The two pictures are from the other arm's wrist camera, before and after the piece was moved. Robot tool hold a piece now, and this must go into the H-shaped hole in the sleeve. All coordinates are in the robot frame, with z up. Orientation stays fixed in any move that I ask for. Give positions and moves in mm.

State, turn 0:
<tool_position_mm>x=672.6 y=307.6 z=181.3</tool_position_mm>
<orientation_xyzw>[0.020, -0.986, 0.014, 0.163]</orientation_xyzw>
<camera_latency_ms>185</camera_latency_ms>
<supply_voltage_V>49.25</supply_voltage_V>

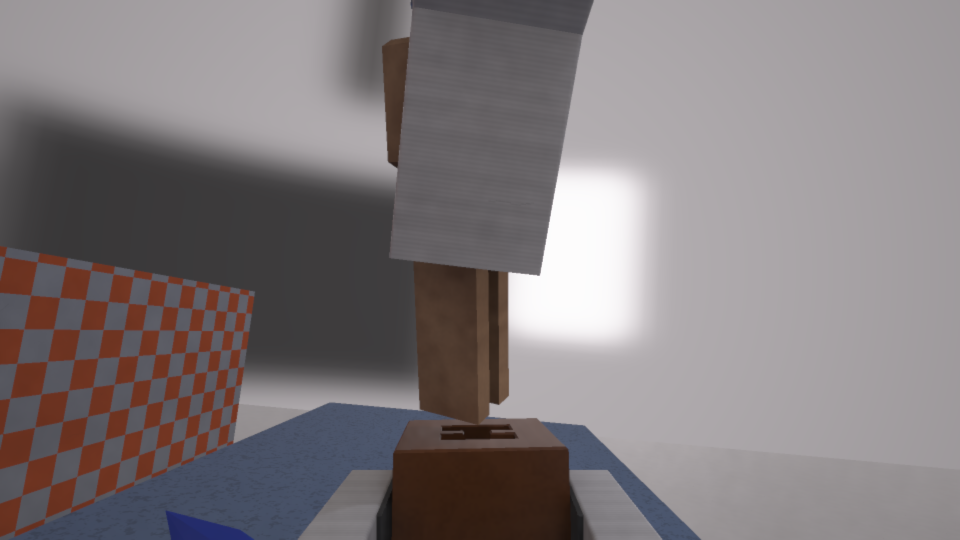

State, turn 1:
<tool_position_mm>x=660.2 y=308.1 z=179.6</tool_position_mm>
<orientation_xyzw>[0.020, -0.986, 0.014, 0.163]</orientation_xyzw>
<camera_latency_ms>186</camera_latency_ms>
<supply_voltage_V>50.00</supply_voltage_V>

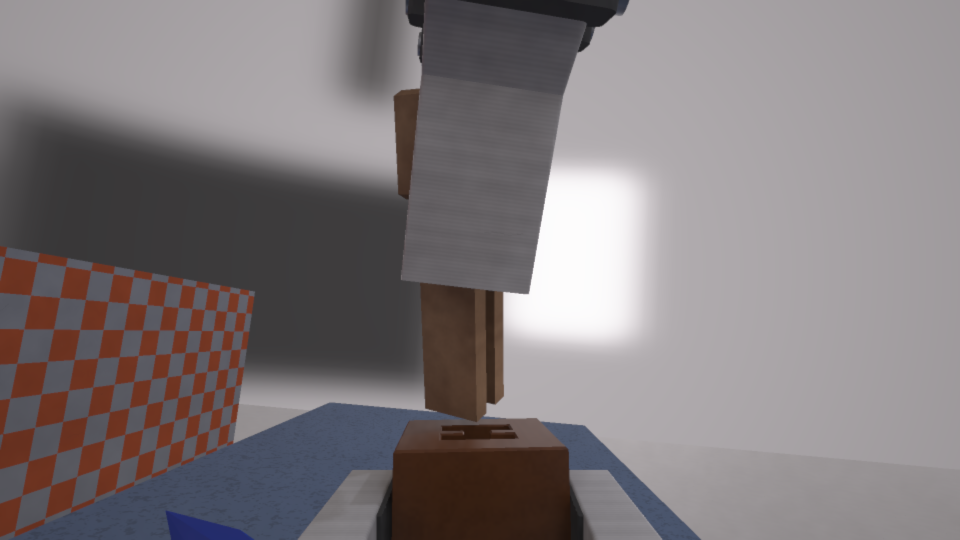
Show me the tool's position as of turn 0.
x=672.6 y=307.6 z=181.3
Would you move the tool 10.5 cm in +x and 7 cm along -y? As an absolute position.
x=765.2 y=238.1 z=179.6
